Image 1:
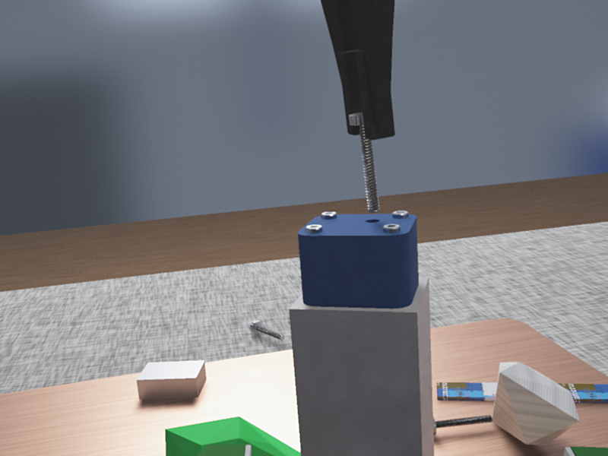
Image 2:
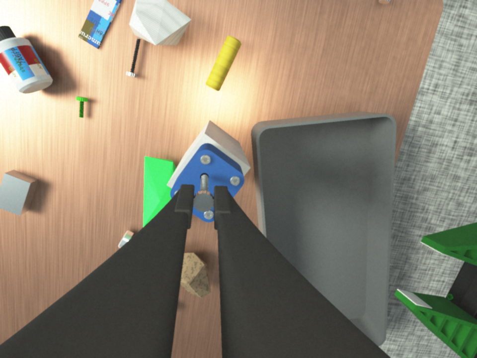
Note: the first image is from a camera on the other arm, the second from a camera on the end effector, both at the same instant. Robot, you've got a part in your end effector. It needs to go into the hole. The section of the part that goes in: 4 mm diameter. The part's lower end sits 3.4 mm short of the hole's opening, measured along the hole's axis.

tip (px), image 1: (374, 210)
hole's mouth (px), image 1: (372, 220)
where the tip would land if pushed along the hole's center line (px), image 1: (374, 220)
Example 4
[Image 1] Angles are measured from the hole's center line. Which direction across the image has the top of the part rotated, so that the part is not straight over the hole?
Left
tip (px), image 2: (204, 177)
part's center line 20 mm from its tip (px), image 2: (204, 191)
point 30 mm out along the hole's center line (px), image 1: (368, 132)
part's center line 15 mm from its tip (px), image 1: (369, 167)
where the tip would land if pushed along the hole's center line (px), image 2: (205, 176)
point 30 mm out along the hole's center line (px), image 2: (201, 194)
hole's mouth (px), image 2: (204, 177)
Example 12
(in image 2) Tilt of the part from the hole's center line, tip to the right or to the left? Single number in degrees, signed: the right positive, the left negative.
-2
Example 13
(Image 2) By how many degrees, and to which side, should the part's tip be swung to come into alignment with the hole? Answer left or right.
2 degrees, right
